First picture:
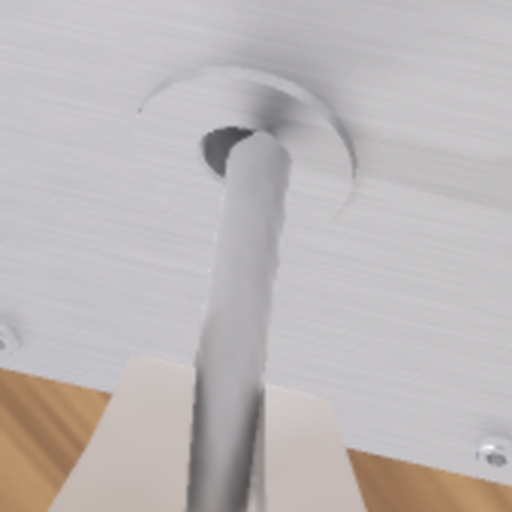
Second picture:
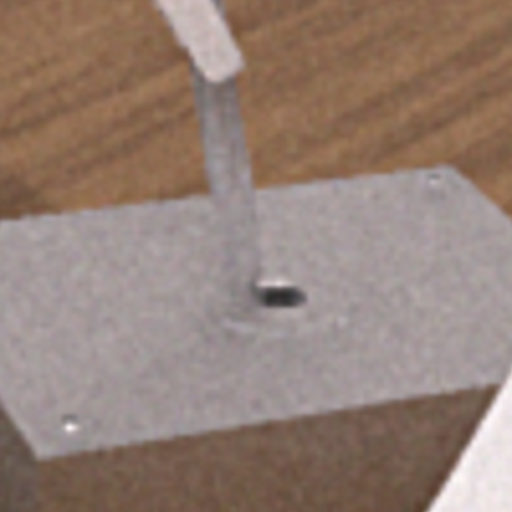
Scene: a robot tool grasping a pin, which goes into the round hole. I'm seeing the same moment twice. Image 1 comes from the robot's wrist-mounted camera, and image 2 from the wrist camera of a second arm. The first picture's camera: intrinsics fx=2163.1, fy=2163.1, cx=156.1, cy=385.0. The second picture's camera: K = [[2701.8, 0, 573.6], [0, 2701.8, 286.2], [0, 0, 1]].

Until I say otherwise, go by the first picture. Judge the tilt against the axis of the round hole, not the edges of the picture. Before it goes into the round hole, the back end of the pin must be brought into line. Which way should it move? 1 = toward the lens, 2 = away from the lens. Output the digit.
2

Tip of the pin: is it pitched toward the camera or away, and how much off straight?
Away, 10°

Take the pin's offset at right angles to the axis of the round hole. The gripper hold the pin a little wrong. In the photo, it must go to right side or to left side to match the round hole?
Left side

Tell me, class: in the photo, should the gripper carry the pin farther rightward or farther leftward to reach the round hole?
It should carry it farther leftward.

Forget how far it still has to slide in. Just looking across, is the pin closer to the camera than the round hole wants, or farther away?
closer

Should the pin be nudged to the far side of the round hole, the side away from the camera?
Yes

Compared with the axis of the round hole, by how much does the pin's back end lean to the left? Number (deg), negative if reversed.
-5

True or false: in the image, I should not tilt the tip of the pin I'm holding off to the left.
True
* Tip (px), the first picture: (263, 138)
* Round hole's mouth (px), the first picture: (241, 159)
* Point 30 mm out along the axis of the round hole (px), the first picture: (156, 433)
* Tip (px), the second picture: (248, 290)
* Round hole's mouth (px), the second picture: (279, 294)
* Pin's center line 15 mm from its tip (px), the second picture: (230, 181)
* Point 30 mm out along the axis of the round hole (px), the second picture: (289, 75)
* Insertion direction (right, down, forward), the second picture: [-0.09, 0.90, 0.43]
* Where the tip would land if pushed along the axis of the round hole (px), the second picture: (248, 292)
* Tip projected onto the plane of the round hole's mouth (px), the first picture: (263, 135)
